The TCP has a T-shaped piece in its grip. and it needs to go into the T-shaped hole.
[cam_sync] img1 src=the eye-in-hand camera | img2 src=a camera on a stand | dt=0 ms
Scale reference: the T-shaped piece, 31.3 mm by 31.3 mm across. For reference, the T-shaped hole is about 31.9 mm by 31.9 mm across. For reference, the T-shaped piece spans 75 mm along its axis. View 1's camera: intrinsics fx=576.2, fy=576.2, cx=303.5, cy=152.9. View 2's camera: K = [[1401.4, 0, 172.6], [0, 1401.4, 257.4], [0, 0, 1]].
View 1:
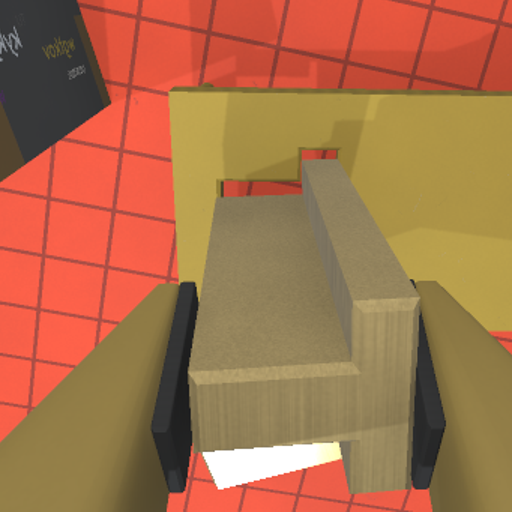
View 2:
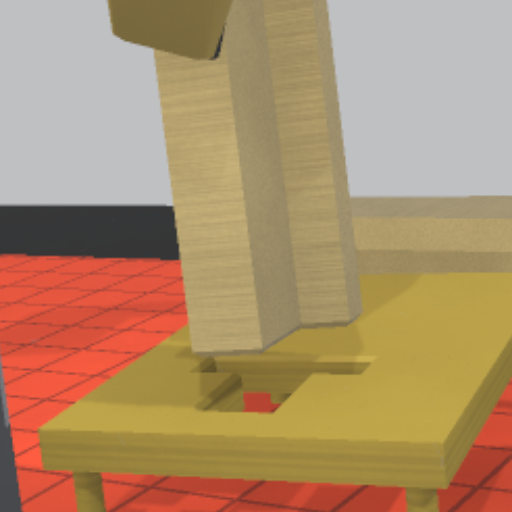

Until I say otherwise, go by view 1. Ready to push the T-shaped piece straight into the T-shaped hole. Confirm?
No. Tilt the T-shaped piece's back end 4° left and 3° away from the camera, pivoting on its leading end. Then slide it straight in.
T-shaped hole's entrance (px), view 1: (278, 206)
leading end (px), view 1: (277, 217)
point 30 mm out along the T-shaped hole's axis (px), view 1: (274, 257)
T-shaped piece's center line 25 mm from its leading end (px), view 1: (283, 256)
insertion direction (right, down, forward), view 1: [-0.01, -0.30, 0.95]
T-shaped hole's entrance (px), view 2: (263, 381)
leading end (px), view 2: (257, 339)
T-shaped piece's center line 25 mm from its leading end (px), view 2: (241, 202)
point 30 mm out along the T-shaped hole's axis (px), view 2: (247, 221)
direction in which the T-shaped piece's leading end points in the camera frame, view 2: [0.13, 0.99, 0.10]
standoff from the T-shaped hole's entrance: 8.1 mm
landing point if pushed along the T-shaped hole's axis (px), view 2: (262, 381)
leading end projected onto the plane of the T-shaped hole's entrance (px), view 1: (278, 205)
